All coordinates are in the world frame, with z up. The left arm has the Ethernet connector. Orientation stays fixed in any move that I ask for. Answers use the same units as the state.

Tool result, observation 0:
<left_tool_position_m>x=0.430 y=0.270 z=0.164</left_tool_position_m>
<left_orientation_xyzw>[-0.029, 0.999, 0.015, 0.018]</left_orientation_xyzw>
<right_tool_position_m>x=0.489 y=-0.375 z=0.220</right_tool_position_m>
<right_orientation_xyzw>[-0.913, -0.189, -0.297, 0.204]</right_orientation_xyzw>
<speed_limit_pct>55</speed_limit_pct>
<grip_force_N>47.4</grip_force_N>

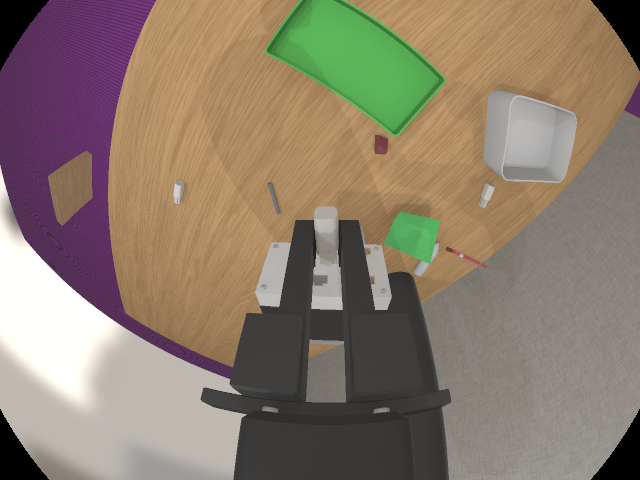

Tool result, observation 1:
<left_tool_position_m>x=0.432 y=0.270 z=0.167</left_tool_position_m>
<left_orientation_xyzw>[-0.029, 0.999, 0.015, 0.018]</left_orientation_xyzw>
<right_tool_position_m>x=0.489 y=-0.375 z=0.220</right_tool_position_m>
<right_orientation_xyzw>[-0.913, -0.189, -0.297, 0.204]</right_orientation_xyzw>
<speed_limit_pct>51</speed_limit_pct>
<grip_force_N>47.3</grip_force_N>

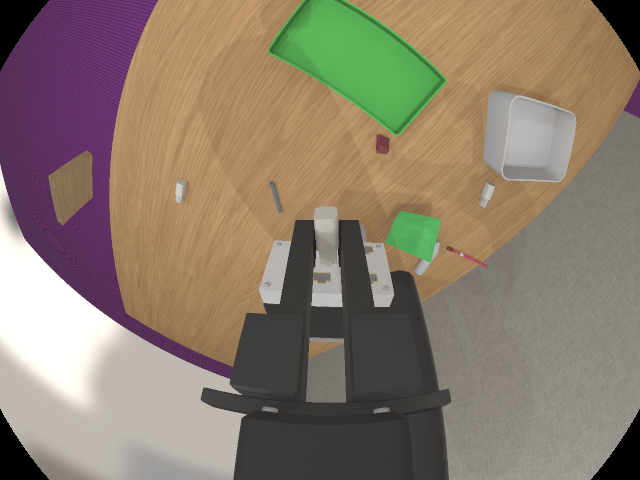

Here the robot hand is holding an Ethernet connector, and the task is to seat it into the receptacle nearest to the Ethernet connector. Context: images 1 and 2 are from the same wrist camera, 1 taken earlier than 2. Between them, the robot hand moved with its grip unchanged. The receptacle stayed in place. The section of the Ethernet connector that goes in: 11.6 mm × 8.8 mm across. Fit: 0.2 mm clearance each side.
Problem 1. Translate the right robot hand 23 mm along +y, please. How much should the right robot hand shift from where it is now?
x=0.000 y=0.023 z=0.000
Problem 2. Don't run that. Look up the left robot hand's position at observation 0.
x=0.430 y=0.270 z=0.164
